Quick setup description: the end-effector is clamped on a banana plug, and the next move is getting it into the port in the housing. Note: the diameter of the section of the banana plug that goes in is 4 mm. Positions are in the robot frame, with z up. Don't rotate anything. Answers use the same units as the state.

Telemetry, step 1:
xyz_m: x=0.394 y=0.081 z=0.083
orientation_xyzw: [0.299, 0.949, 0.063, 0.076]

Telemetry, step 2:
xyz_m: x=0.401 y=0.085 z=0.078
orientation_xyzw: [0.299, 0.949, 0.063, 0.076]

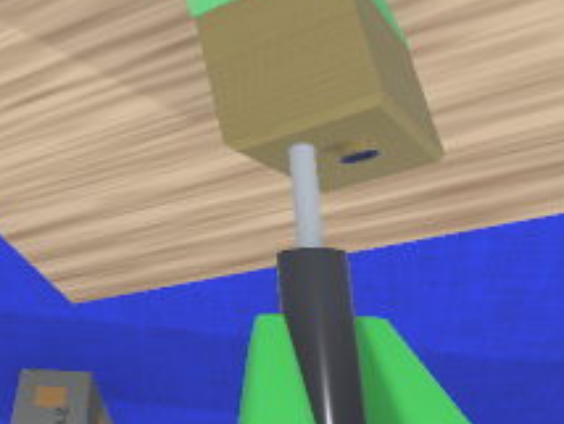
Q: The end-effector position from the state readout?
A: x=0.401 y=0.085 z=0.078
